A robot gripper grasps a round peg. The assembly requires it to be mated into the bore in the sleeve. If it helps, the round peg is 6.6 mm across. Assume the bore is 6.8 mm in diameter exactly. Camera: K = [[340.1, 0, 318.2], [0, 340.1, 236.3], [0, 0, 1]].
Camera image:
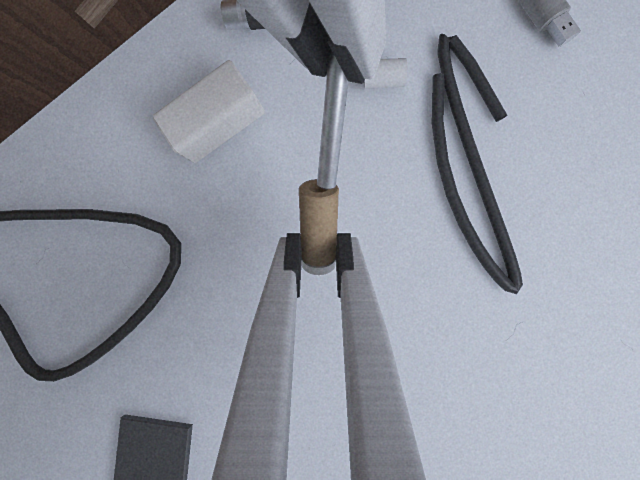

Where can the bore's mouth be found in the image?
[318, 187]
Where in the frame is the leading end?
[326, 185]
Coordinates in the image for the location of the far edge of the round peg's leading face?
[326, 182]
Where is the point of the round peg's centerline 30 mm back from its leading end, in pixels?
[336, 92]
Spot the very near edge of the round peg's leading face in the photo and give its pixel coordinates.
[326, 189]
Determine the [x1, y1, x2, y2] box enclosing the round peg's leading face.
[318, 182, 334, 189]
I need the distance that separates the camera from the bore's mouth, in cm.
11.8 cm
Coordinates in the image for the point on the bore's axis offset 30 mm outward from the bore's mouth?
[318, 95]
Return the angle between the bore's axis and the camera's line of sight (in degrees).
62°
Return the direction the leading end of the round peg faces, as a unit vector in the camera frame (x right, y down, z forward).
[-0.09, 0.84, 0.53]
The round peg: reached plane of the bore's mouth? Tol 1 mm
Yes
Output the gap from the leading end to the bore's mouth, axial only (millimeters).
0.5 mm
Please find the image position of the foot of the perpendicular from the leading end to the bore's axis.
[318, 186]
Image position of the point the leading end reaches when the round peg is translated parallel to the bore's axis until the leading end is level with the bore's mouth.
[326, 187]
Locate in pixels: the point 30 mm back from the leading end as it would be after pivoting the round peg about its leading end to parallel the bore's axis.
[327, 93]
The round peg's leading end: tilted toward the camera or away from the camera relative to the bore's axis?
Toward
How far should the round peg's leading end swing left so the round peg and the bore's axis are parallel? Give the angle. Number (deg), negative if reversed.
-5
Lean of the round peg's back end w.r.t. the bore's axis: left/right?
Right
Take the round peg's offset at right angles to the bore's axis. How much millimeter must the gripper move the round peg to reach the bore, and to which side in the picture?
2.6 mm to the left
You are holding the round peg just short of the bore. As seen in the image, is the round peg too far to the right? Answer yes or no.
Yes
